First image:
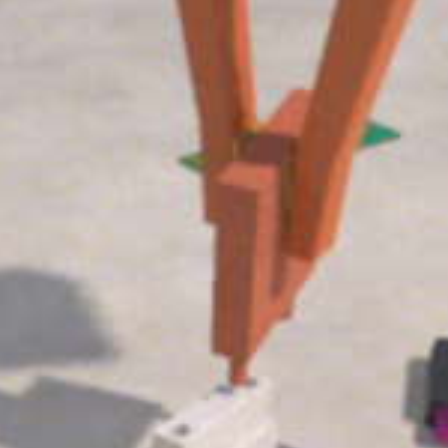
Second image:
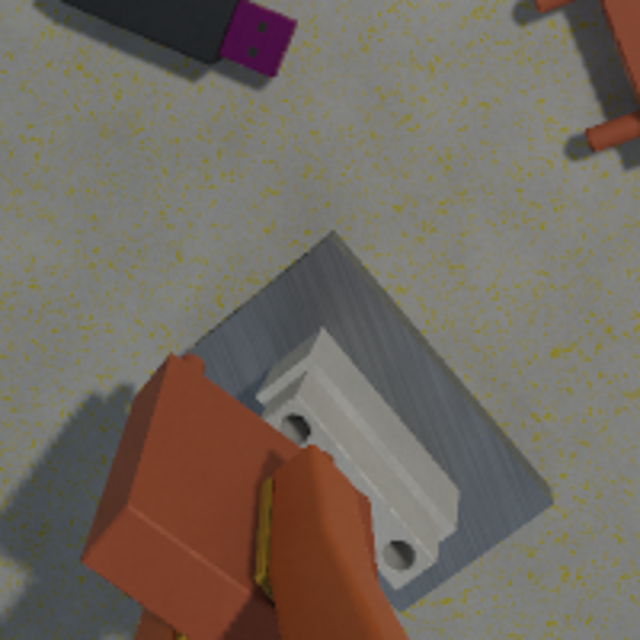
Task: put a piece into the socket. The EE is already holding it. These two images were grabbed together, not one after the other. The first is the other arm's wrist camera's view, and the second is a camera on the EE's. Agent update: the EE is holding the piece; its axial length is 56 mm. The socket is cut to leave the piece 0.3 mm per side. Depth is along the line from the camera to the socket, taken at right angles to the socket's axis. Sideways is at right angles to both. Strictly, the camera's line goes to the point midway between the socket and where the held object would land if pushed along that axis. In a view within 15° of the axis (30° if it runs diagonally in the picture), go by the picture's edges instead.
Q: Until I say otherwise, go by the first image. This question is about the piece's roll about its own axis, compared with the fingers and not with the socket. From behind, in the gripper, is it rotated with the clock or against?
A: against

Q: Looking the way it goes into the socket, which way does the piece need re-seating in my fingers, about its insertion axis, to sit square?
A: Clockwise

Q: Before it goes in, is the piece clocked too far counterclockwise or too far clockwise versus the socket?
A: counterclockwise

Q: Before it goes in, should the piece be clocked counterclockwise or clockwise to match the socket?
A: clockwise

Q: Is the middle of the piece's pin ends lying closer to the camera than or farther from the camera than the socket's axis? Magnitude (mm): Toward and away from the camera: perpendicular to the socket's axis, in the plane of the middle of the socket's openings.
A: Farther, 19 mm

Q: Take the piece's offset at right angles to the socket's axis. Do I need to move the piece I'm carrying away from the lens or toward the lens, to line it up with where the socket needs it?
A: I need to move it toward the lens.

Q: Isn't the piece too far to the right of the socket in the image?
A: Yes

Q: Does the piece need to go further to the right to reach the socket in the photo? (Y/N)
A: N

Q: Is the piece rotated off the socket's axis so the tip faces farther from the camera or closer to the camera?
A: Farther
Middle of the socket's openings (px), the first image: (213, 404)
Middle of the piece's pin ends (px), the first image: (260, 348)
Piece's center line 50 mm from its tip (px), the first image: (275, 163)
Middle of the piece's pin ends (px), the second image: (256, 414)
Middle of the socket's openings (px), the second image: (346, 493)
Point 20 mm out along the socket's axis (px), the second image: (329, 552)
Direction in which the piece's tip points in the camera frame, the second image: [0.02, -0.16, 0.99]
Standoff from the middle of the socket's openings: 6 mm
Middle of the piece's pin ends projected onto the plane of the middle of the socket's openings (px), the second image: (263, 401)
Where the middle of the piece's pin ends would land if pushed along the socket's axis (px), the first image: (258, 368)

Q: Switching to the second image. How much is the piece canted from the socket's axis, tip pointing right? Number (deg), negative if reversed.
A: -10

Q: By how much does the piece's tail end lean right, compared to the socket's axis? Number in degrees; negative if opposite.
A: 10
